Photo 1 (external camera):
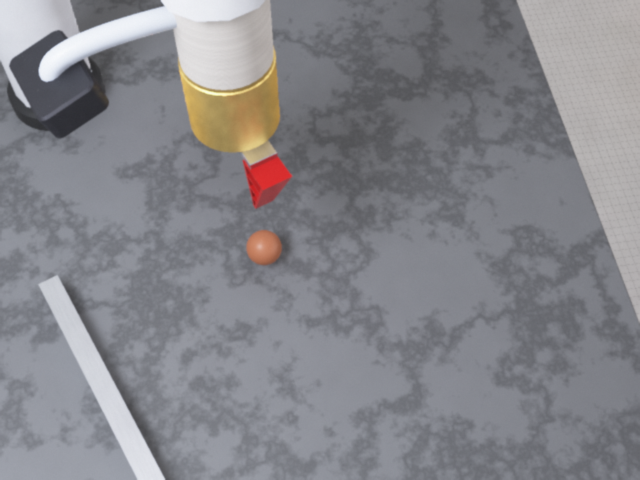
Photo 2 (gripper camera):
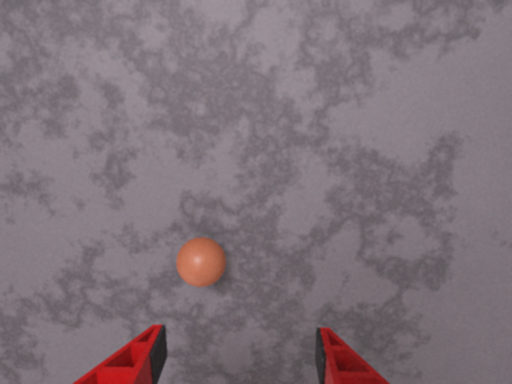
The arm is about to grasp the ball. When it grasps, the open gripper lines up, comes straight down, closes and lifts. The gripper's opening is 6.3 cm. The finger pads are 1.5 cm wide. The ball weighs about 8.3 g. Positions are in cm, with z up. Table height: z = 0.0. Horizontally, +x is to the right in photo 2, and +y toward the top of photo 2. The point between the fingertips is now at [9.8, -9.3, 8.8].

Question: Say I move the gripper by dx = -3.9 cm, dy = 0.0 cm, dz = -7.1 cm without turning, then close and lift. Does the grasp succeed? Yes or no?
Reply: Yes

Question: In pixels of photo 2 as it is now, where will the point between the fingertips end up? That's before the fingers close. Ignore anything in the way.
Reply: [185, 264]

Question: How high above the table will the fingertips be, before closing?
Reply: 1.7 cm
